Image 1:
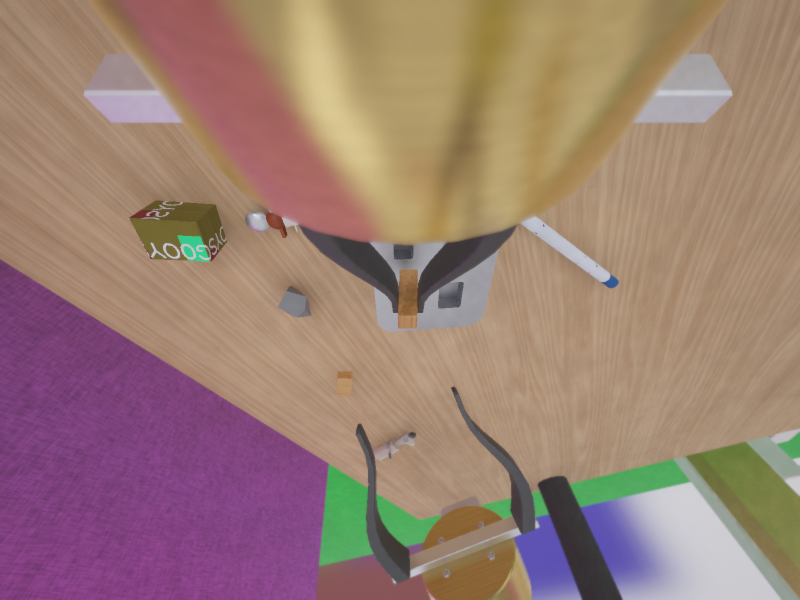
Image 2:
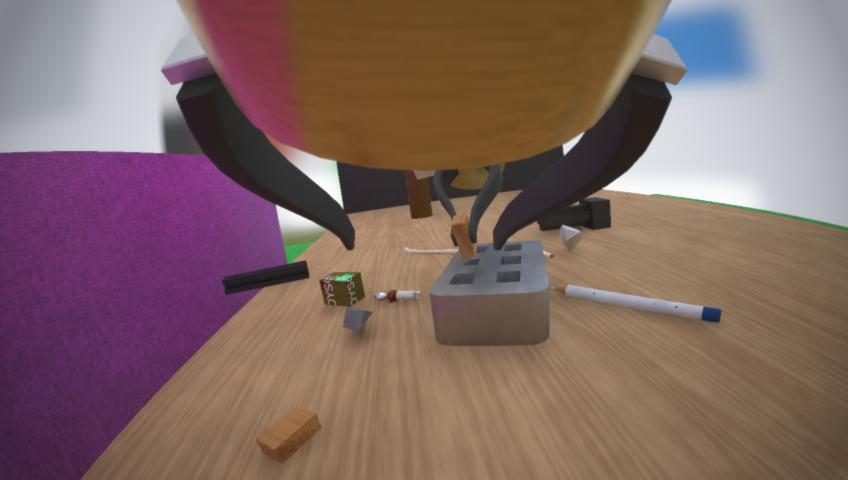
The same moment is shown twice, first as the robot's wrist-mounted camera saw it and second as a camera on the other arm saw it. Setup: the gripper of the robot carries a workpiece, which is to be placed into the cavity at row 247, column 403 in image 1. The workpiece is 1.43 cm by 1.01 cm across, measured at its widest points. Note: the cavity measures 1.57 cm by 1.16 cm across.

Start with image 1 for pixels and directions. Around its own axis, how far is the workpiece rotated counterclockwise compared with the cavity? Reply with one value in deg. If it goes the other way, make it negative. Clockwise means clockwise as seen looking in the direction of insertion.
0.0
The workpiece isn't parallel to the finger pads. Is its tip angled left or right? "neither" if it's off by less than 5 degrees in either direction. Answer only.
neither
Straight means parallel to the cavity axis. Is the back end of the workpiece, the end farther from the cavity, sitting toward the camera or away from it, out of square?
Away from it
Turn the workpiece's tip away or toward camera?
away
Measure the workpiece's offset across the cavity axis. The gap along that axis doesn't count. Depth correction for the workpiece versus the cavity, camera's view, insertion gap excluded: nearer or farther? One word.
nearer
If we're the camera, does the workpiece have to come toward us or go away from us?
toward us
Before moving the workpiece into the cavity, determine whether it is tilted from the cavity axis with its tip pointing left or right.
Right
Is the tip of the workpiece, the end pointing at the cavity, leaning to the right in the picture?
Yes
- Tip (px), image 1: (408, 276)
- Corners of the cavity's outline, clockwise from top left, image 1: (393, 235), (413, 234), (413, 258), (393, 259)
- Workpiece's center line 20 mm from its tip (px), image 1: (407, 305)
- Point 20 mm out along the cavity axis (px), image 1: (406, 266)
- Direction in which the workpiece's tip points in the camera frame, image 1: [0.02, -0.86, 0.51]
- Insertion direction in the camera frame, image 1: [-0.11, -0.64, 0.76]
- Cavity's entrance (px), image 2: (471, 262)
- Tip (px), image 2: (470, 253)
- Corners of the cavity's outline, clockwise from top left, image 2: (466, 259), (480, 259), (477, 264), (462, 265)
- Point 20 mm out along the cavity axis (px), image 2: (469, 237)
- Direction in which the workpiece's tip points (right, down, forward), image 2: [0.33, 0.83, 0.46]
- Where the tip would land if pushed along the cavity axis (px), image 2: (471, 267)
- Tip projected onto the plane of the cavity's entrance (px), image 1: (406, 266)
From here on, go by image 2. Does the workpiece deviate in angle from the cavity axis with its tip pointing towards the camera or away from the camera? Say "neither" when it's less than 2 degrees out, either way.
Away
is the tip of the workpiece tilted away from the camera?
yes
